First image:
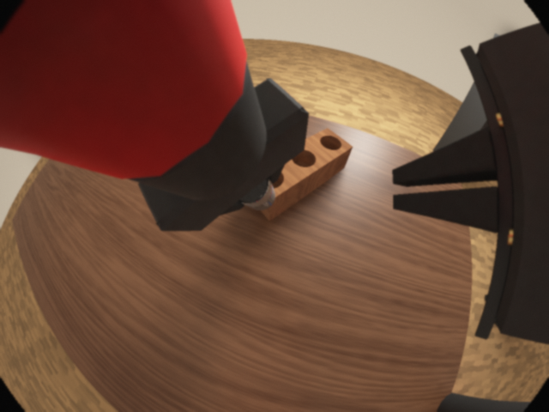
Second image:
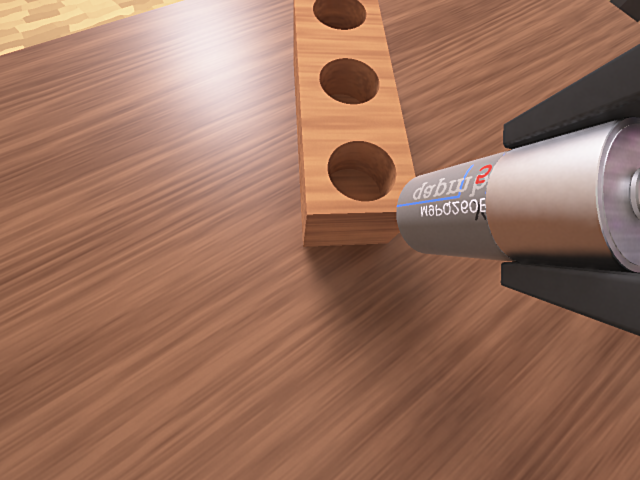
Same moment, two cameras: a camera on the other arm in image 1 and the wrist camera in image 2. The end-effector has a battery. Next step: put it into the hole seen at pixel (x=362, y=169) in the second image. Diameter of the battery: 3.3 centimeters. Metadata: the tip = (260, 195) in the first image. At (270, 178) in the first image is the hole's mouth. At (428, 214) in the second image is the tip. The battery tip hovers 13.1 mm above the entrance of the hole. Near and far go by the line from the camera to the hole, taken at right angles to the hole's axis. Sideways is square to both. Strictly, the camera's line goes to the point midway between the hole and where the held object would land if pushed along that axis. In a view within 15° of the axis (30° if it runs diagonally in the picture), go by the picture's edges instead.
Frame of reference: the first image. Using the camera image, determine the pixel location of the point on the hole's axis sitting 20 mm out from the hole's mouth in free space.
(270, 167)
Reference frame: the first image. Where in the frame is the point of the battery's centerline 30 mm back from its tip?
(255, 190)
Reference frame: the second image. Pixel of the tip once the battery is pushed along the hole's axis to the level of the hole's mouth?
(415, 225)
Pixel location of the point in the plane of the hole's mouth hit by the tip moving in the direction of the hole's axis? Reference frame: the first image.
(261, 201)
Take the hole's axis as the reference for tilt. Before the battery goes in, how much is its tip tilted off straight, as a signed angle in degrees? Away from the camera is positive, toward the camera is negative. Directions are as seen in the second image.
+5°
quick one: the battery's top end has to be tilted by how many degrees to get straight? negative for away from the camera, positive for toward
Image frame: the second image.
-5°
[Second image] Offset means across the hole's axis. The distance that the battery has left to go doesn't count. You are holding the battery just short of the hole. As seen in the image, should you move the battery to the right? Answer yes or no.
No
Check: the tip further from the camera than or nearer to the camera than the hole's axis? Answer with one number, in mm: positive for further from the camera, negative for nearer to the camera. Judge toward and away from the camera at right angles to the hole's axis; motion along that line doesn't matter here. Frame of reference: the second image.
-9.3
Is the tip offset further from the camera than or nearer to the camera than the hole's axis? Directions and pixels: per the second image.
Nearer
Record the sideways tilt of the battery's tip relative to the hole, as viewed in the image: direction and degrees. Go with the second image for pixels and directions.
Left, 24°
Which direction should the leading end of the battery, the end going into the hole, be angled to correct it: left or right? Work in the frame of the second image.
right
